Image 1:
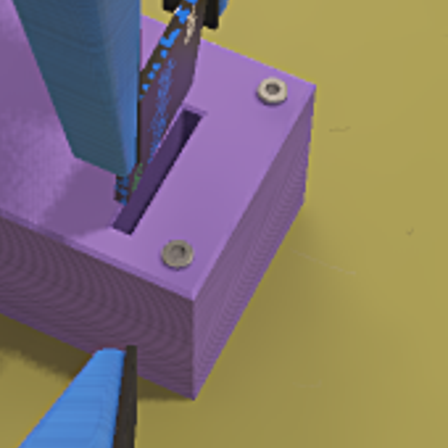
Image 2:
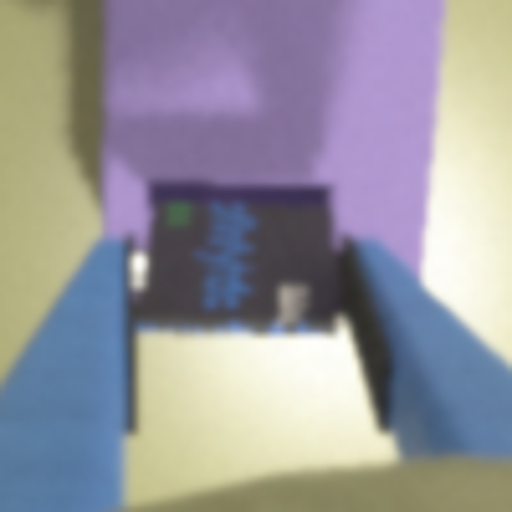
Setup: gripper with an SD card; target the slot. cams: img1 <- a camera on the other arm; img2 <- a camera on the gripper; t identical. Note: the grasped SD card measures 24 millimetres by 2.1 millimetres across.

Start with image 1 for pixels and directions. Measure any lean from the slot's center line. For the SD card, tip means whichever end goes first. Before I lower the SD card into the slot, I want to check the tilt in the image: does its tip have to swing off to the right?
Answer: Yes

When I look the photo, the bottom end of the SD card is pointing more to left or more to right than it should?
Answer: left

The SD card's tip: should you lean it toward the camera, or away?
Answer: toward
